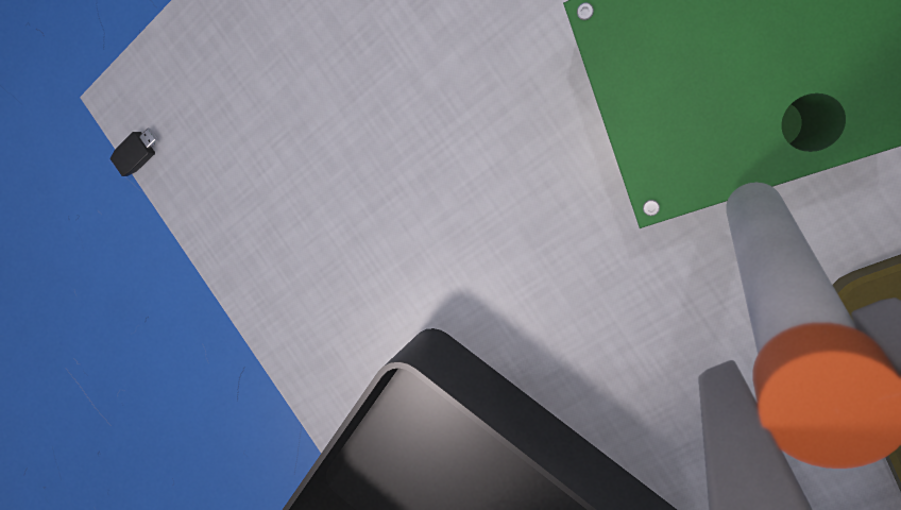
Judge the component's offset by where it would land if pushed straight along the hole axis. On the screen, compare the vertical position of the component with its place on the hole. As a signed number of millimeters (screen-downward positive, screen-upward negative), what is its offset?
+24.4 mm
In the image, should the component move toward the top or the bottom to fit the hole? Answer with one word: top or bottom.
top
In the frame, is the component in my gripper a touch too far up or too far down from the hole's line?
down
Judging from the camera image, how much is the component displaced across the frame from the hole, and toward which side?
15.3 mm toward the left
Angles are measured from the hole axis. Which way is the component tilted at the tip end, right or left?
Right
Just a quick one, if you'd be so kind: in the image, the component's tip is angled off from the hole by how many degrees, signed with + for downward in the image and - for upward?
-8°
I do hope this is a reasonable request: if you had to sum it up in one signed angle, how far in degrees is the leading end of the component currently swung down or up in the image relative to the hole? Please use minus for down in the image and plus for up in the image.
+8°
